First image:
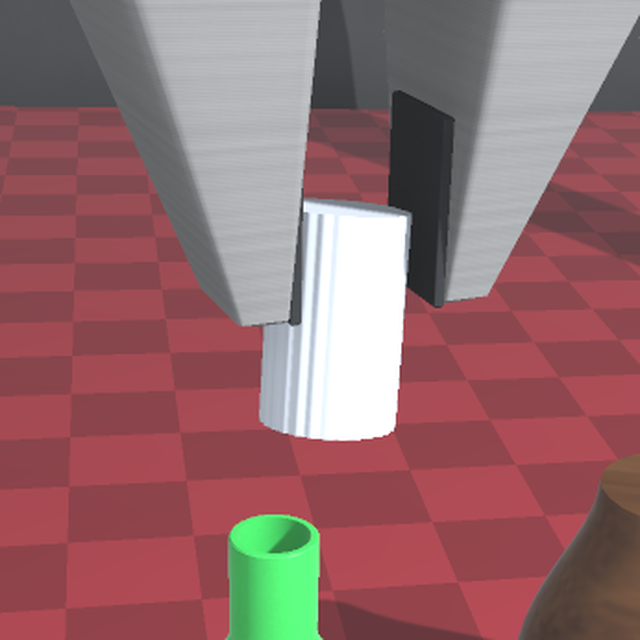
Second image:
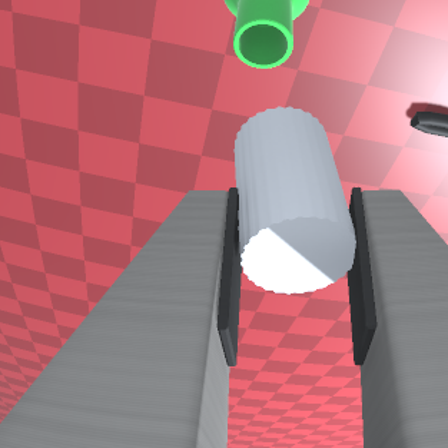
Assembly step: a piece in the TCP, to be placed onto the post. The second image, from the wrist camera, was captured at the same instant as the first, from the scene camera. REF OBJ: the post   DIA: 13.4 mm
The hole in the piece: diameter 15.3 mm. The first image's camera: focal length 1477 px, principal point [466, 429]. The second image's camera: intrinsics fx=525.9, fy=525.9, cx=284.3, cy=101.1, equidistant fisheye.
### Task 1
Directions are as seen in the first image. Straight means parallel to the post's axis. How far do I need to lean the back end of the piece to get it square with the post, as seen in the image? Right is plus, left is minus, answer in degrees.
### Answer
-3°

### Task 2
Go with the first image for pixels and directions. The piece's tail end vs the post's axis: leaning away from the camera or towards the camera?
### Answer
Away

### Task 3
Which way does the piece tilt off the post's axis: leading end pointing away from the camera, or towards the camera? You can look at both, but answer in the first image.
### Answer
Towards

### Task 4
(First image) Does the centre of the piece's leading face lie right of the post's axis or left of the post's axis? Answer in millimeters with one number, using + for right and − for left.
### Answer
7

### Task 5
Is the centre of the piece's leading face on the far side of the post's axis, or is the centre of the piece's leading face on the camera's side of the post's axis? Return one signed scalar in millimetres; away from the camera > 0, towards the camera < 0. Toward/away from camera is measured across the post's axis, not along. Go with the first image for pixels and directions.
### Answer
-7

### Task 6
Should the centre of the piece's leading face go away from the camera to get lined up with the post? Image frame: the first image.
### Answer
Yes
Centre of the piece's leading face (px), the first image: [327, 421]
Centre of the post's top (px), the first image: [274, 534]
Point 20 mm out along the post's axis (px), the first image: [274, 412]
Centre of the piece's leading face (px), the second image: [281, 145]
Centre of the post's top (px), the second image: [263, 45]
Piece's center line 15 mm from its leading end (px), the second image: [289, 196]
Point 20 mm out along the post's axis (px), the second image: [259, 104]
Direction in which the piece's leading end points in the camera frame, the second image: [-0.11, -0.53, 0.84]
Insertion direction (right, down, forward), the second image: [0.00, -0.65, 0.76]
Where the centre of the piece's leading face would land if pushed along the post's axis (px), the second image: [281, 78]
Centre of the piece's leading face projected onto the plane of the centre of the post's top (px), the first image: [324, 559]

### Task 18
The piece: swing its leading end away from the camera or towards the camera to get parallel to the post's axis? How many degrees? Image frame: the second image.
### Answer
8 degrees towards

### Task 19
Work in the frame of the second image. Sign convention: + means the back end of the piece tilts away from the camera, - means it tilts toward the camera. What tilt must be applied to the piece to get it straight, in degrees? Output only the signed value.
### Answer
+8
